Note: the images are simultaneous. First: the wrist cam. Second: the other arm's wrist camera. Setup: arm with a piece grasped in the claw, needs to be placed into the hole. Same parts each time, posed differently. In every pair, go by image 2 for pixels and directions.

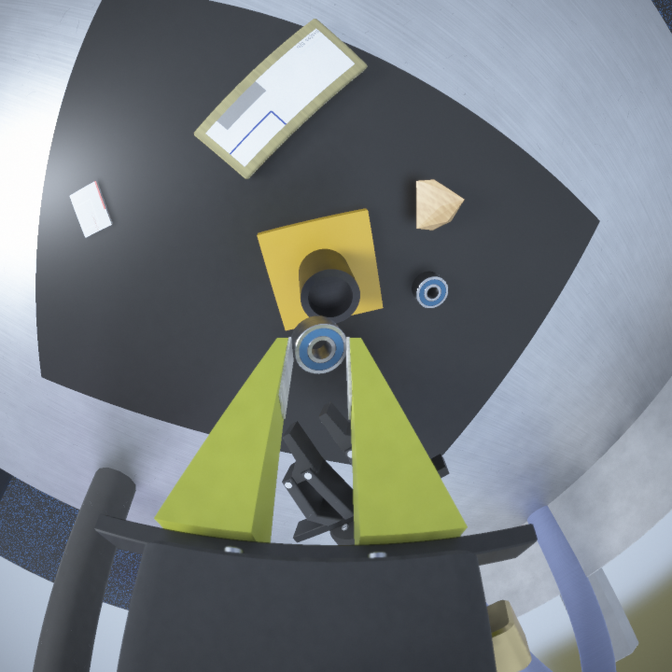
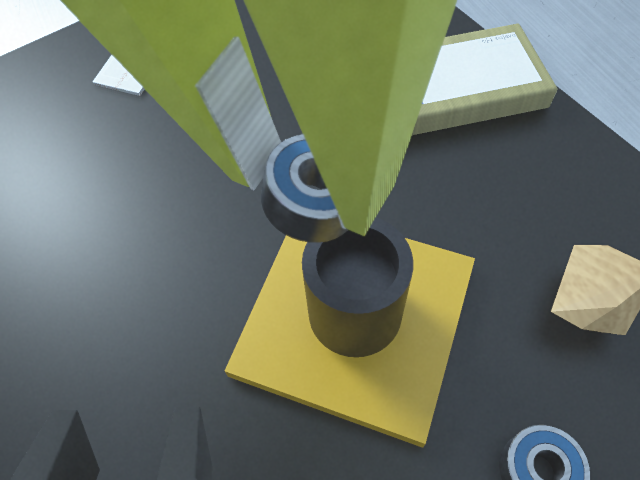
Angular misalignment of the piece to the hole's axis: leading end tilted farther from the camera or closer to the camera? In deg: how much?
Closer, 1°

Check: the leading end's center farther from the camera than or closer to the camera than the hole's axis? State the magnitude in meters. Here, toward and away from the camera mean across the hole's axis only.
Farther, 0.0001 m
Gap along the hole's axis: 0.0324 m

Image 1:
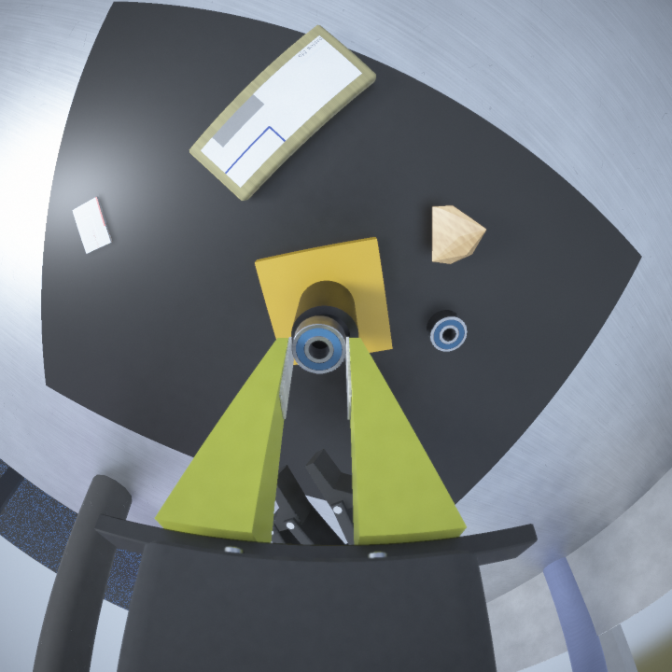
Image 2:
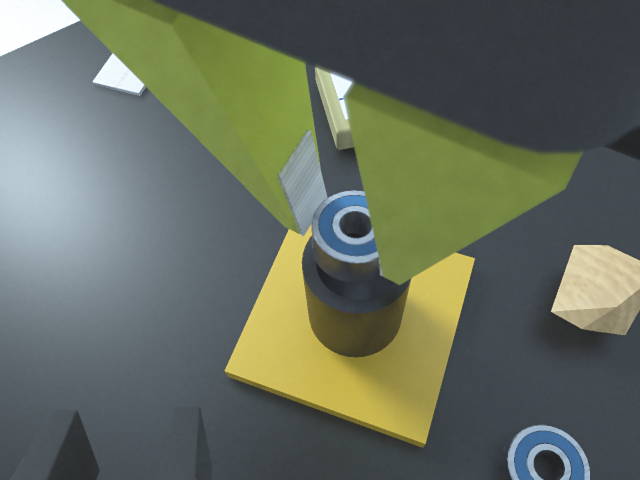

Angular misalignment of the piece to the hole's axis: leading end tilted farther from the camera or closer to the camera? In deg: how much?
Closer, 4°

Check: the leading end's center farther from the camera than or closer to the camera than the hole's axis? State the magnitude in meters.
Farther, 0.0021 m
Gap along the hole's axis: 0.0053 m

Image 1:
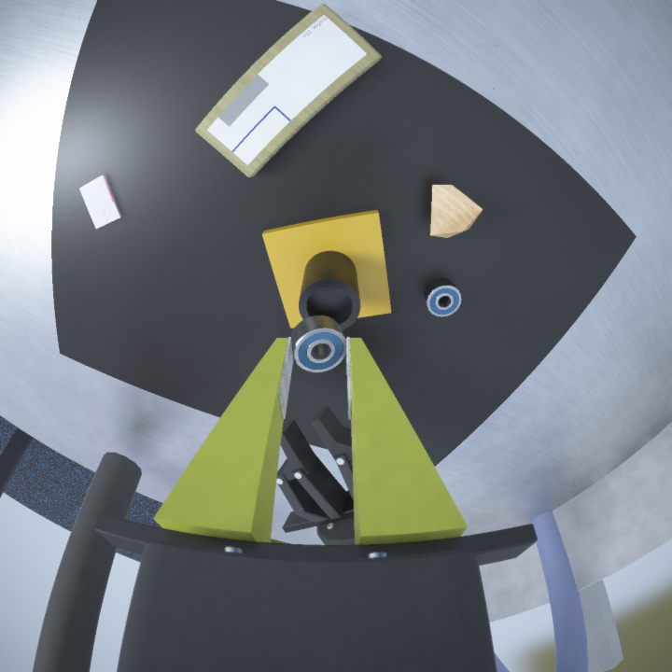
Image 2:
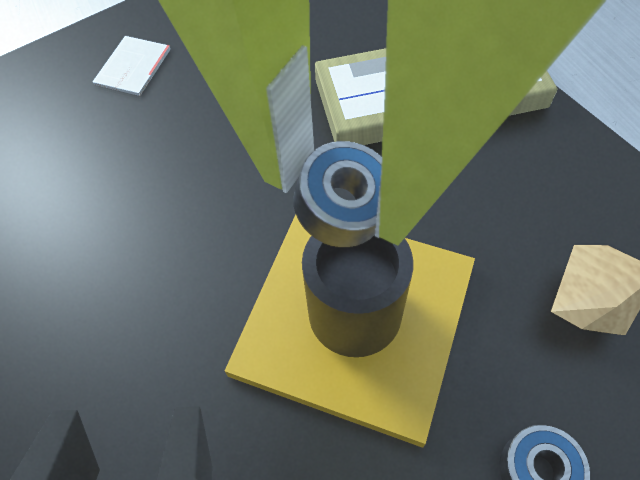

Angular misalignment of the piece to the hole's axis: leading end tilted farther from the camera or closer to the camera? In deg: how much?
Farther, 6°

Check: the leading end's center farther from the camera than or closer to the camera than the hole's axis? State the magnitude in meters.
Farther, 0.0026 m
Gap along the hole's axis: 0.0265 m

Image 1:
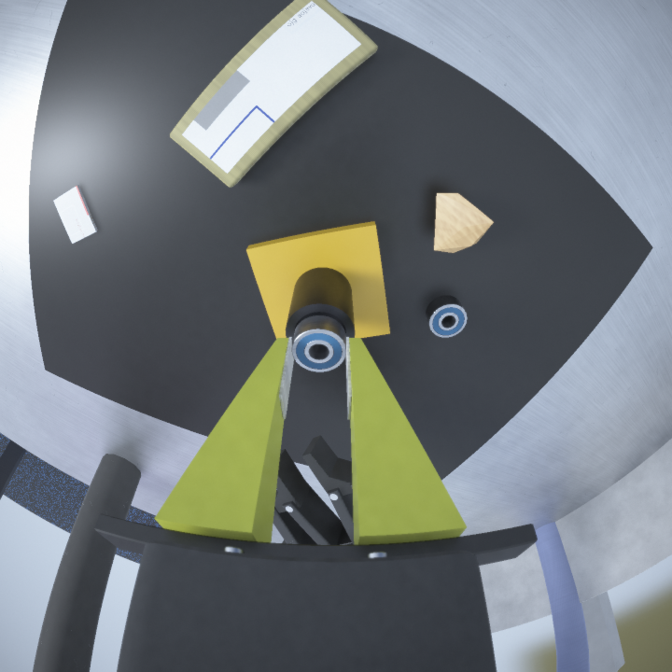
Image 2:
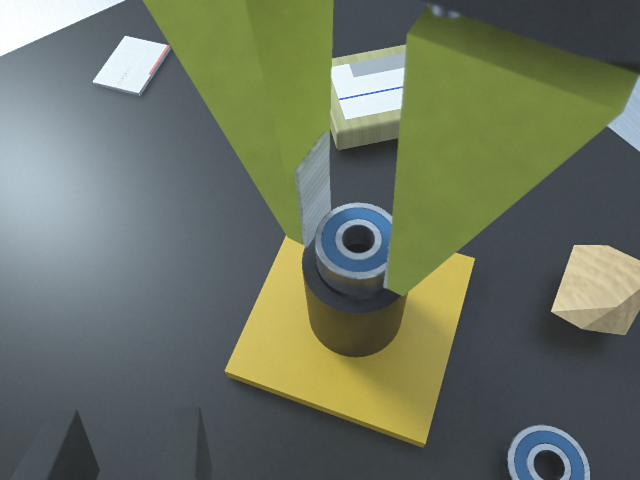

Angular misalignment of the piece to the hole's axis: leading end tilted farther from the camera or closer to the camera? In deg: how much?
0°

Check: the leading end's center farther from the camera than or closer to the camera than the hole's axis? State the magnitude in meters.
0.0000 m
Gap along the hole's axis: 0.0026 m

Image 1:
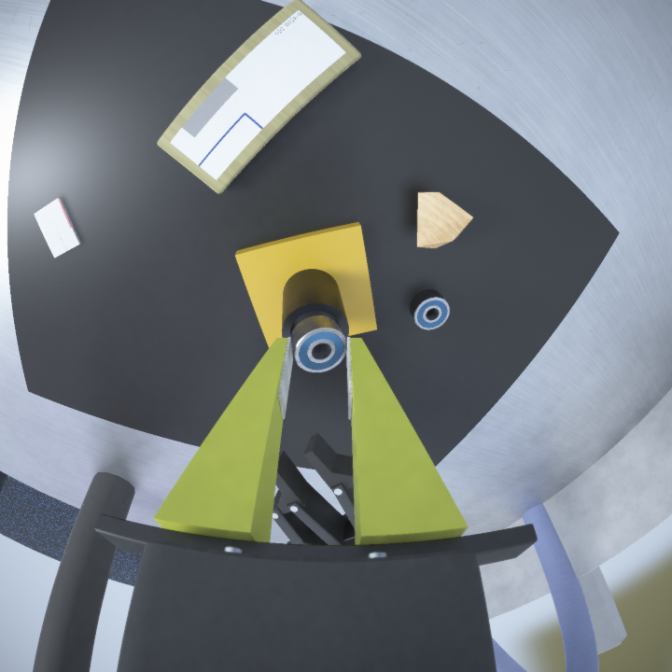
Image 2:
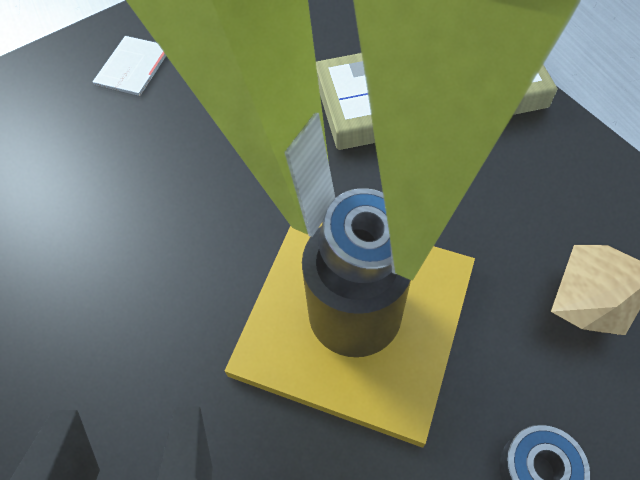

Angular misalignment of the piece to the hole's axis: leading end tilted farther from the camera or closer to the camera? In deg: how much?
Farther, 4°

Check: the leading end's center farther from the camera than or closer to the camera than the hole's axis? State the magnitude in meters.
Farther, 0.0020 m
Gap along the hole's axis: 0.0071 m
